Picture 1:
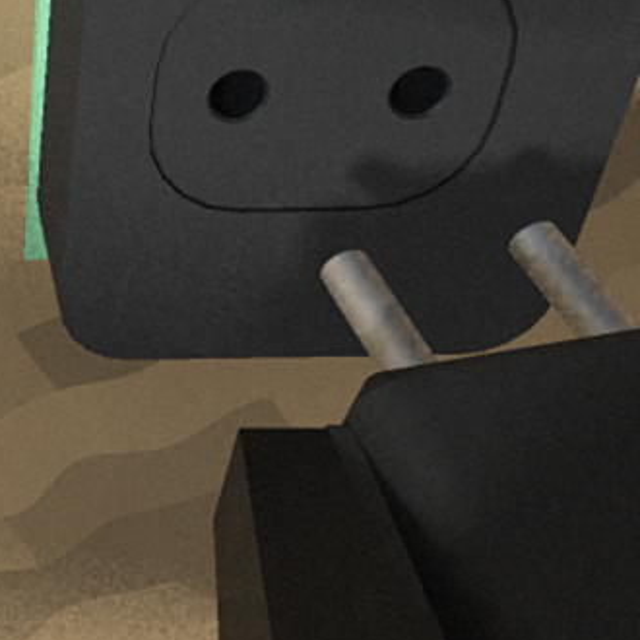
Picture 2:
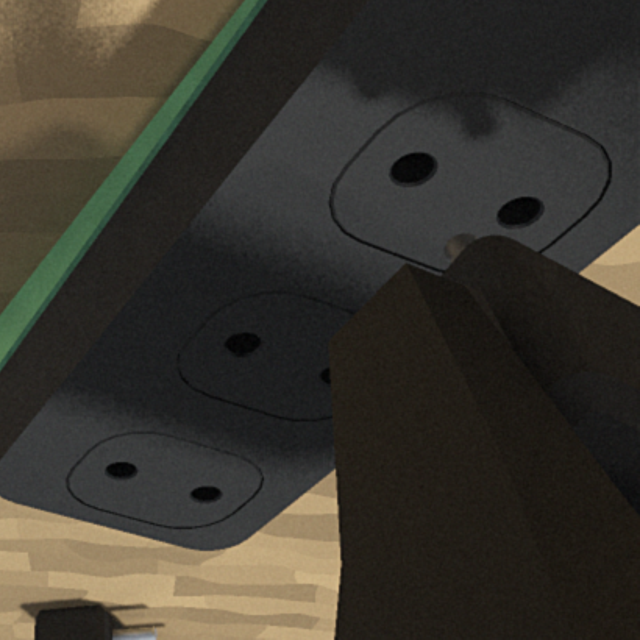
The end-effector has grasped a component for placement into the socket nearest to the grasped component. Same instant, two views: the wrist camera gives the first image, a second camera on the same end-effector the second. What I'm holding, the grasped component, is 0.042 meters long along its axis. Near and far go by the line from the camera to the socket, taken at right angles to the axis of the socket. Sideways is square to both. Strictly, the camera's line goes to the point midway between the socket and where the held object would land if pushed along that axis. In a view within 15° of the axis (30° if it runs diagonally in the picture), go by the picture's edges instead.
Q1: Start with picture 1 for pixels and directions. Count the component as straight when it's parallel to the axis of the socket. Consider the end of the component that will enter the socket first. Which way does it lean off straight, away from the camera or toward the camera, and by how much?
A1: Toward the camera, 17°
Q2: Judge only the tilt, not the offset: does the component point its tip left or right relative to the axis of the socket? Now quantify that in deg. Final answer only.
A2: Left, 1°
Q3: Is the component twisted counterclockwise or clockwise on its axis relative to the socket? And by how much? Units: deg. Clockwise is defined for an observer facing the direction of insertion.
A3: Clockwise, 1°
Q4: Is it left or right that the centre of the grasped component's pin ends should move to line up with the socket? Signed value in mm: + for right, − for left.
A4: 0
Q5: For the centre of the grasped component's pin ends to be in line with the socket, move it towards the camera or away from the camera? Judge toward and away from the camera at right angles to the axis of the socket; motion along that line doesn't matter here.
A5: Towards
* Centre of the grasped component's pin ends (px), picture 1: (436, 248)
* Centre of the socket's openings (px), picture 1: (328, 95)
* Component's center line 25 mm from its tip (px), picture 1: (609, 485)
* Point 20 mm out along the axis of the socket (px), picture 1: (400, 199)
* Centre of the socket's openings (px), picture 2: (467, 191)
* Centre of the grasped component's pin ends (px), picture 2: (528, 282)
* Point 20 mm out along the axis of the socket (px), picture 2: (520, 298)
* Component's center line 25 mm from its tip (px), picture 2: (623, 416)
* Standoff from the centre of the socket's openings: 22 mm
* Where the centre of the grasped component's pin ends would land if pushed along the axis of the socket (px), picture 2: (468, 164)
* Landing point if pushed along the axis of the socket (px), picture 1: (353, 128)
